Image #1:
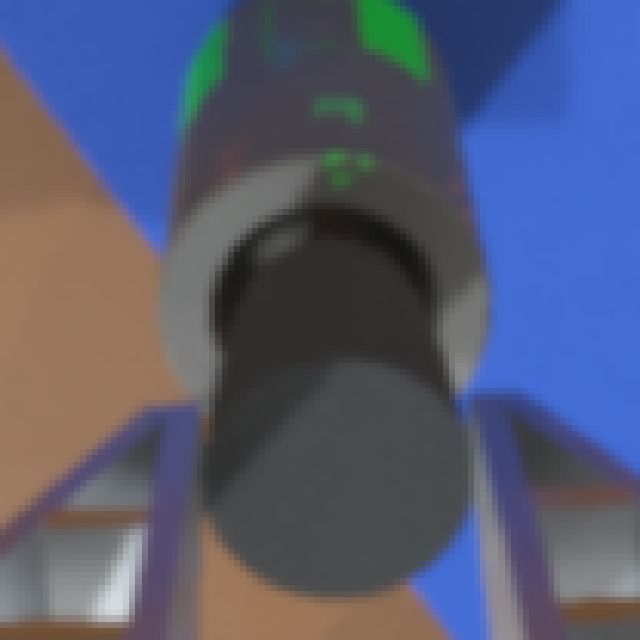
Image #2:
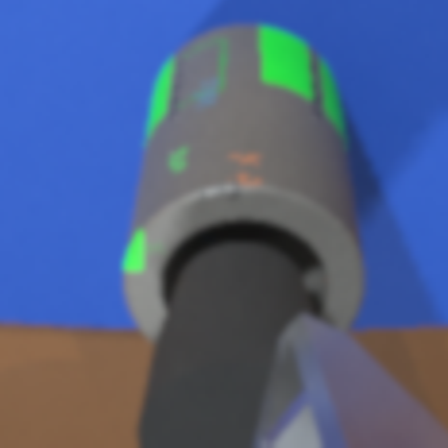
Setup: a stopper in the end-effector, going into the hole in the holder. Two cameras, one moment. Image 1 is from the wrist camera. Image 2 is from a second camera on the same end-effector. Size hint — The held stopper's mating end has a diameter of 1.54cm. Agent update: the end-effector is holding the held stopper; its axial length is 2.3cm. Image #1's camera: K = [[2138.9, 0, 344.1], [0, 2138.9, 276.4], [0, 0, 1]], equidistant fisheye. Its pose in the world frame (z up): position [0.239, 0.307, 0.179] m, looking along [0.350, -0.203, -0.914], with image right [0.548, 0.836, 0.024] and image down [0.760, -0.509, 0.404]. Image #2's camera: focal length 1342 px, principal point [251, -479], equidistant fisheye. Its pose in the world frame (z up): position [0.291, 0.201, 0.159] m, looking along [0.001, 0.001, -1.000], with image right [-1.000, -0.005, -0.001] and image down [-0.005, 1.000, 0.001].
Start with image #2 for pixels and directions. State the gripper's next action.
It's lined up and straight, so push it straight in.
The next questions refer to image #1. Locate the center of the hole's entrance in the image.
[325, 312]
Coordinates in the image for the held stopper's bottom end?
[329, 321]
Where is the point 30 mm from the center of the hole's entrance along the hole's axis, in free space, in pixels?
[334, 536]
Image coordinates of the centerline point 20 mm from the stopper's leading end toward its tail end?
[337, 462]
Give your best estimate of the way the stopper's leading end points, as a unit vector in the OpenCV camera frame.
[-0.03, -0.41, 0.91]
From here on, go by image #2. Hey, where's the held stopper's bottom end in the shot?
[242, 295]
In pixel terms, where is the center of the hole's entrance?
[244, 288]
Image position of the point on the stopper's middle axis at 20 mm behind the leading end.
[239, 420]
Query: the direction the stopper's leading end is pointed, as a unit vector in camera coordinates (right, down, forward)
[0.01, -0.01, 1.00]
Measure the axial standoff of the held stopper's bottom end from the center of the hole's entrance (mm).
1.1 mm
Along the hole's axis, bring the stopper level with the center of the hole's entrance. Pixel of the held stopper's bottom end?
[242, 289]
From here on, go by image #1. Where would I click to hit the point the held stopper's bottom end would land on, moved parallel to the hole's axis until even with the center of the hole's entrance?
[328, 314]
